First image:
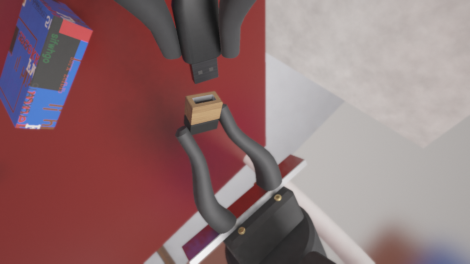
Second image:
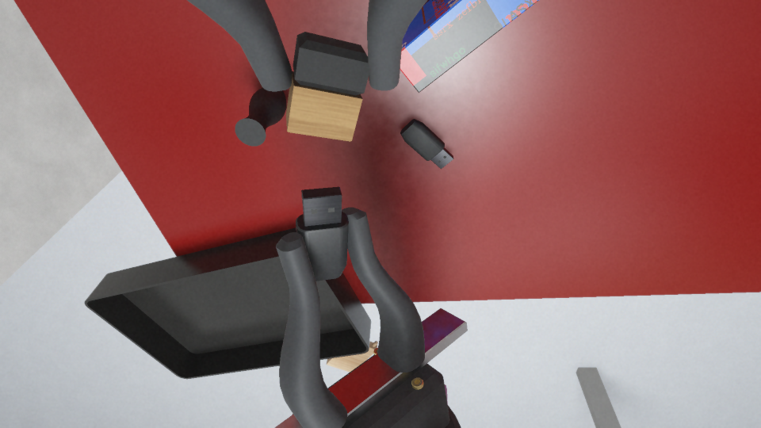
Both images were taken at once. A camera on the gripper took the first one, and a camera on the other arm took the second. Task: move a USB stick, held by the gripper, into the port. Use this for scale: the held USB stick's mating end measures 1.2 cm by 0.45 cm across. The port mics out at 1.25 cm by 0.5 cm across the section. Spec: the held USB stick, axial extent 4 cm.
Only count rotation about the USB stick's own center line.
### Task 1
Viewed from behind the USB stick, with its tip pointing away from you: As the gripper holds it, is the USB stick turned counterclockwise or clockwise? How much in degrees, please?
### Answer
25° counterclockwise
